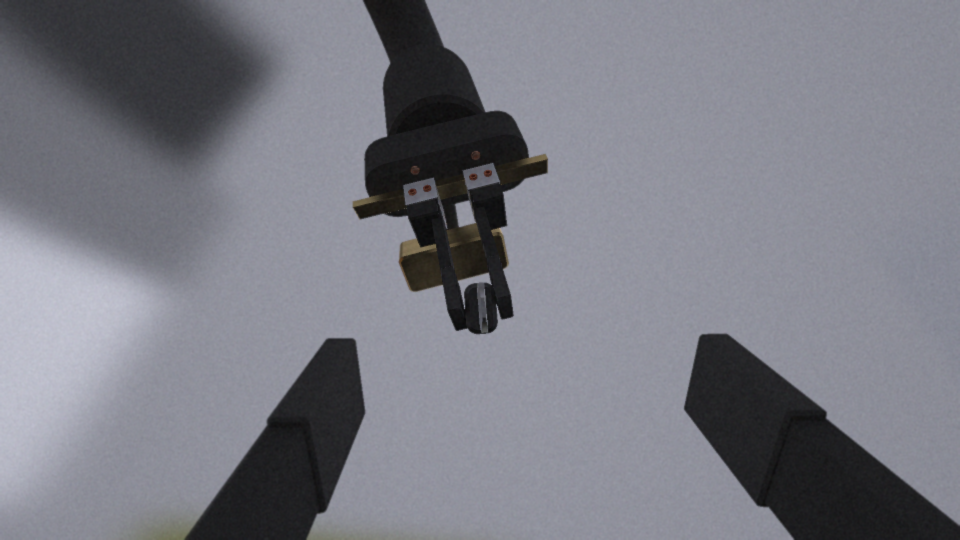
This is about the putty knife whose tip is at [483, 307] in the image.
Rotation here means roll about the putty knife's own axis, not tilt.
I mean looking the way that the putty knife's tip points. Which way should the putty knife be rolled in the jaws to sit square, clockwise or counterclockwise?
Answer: Clockwise
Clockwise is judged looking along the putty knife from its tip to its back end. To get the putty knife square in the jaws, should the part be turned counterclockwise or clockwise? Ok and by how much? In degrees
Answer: Counterclockwise, 9.5°
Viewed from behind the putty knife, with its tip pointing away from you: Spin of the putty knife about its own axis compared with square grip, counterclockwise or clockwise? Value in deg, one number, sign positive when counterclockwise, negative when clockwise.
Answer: 9.5
